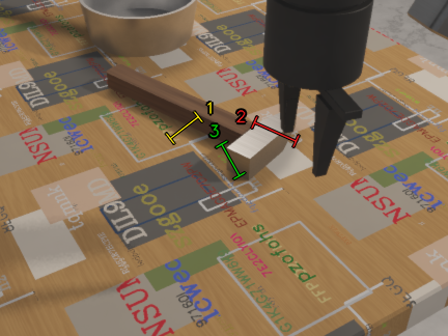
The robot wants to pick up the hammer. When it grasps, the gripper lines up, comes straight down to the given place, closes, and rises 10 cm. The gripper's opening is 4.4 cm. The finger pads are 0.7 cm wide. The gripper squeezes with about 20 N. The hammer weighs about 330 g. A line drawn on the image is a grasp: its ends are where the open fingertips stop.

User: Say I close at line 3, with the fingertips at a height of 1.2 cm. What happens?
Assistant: It slips out as the fingers close.
